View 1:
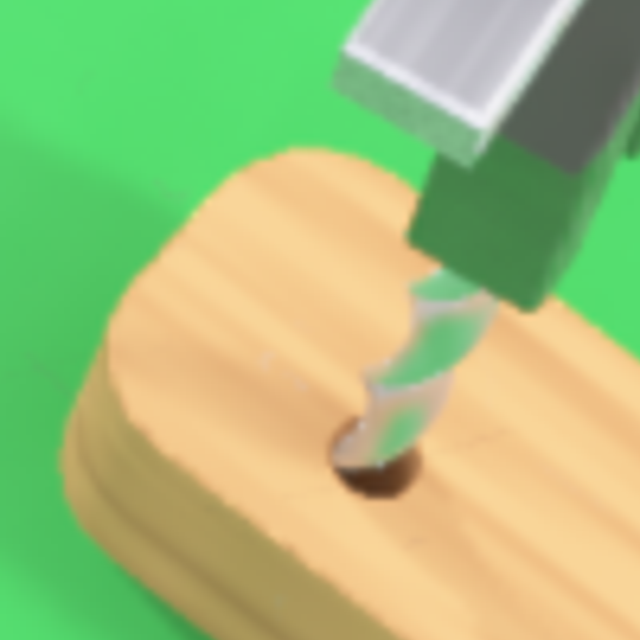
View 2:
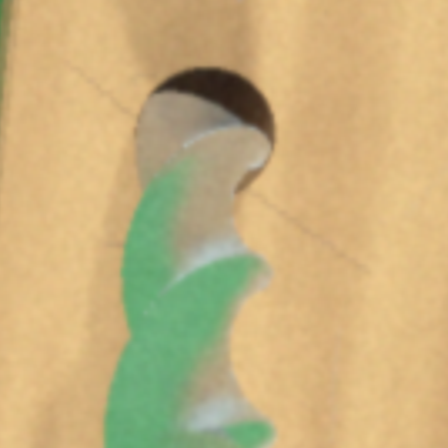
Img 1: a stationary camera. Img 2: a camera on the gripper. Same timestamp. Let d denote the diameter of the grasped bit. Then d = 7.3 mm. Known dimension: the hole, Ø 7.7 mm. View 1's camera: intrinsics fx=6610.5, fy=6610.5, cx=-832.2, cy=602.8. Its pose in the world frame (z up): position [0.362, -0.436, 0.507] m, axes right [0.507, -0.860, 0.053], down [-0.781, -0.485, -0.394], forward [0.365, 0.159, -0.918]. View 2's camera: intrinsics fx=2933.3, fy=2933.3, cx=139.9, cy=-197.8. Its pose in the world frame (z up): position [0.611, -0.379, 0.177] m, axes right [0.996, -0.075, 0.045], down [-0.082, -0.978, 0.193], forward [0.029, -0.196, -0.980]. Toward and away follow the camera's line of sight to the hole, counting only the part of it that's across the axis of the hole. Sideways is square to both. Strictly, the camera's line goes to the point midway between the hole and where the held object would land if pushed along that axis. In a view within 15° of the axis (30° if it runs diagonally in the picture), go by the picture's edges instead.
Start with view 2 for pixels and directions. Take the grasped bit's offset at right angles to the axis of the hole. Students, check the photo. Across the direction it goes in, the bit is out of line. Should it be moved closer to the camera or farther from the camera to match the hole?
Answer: Farther
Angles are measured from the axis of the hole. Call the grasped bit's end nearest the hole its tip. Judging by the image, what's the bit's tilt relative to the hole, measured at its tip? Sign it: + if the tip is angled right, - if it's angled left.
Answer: 5°
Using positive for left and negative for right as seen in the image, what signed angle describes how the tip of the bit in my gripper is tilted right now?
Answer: -5°
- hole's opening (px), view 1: (375, 457)
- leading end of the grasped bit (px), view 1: (370, 444)
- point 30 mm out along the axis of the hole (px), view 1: (460, 296)
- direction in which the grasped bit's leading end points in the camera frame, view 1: [-0.02, 0.33, 0.95]
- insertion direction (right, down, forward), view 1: [-0.05, 0.39, 0.92]
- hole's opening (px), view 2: (205, 133)
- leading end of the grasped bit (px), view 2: (203, 131)
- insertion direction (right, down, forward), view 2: [-0.04, -0.19, 0.98]
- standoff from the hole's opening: 1.9 mm
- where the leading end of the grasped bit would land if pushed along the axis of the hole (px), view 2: (201, 120)
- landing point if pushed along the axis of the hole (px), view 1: (365, 454)
